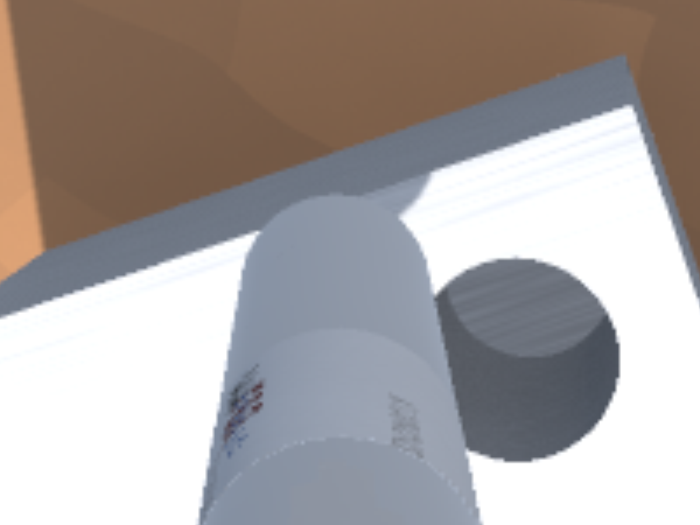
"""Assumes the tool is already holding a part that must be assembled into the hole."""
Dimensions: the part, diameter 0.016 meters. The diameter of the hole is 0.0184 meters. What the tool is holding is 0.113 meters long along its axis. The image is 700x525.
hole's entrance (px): (515, 360)
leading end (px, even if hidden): (335, 286)
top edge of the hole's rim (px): (516, 258)
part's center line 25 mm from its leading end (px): (336, 348)
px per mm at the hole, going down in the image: 11.1
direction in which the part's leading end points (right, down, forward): [0.00, -0.16, 0.99]
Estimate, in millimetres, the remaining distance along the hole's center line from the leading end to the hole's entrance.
Can't tell exactly when looking along the axis: about 0 to 24 mm. A look from the side would help.
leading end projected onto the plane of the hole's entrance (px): (348, 265)
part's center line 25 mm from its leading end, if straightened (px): (303, 338)
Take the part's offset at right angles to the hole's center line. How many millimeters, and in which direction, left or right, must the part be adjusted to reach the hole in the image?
14.9 mm, right
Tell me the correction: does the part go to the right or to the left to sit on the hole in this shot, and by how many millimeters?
To the right, 14.9 millimeters
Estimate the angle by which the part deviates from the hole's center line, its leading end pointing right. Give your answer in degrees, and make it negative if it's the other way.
-6
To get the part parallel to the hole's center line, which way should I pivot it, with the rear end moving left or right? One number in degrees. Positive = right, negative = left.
-6
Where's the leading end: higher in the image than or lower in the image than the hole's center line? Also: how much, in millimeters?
8.4 mm higher
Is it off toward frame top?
Yes
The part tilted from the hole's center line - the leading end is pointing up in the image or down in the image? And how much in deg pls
2° up
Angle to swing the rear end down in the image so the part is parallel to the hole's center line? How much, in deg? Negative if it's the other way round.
-2
